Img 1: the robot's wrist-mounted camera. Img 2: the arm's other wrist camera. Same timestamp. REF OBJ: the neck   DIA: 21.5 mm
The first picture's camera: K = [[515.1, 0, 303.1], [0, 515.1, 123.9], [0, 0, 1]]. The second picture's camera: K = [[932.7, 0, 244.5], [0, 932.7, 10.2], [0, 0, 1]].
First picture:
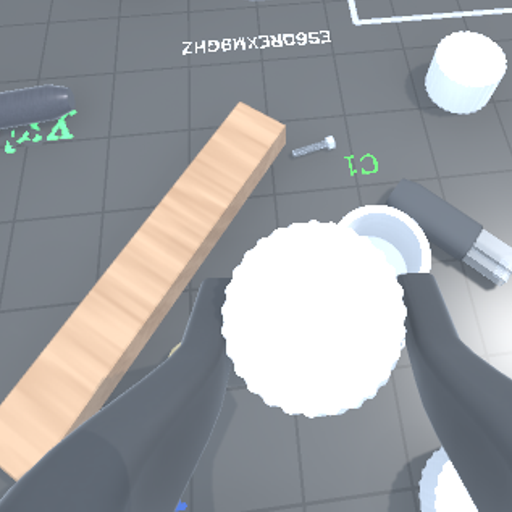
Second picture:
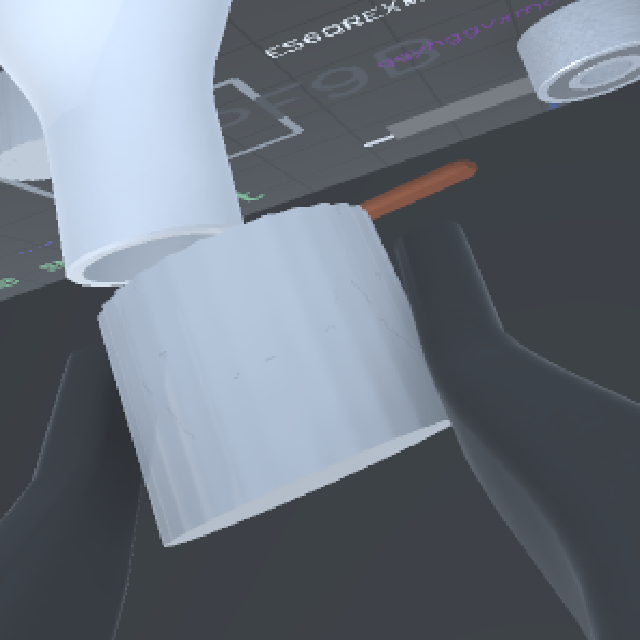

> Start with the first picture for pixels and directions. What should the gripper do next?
Tilt the held lid's tail end 8.0° to the right, pivoting on its leading end. Move the held lid 12.6 mm to the right and 16.3 mm toward the top of the picture. Then guide it straight on.
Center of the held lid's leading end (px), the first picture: (323, 328)
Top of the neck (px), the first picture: (380, 252)
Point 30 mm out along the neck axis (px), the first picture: (407, 198)
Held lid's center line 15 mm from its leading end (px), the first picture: (315, 315)
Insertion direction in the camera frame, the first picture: [-0.01, 0.50, 0.86]
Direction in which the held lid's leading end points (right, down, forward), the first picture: [0.12, 0.48, 0.87]
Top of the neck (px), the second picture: (158, 259)
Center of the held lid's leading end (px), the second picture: (236, 271)
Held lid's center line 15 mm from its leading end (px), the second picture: (296, 428)
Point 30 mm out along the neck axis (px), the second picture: (213, 544)
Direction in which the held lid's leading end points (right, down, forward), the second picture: [-0.36, -0.80, 0.48]
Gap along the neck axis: 7.5 mm
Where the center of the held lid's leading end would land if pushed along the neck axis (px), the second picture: (219, 197)
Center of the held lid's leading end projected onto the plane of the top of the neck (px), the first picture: (322, 334)
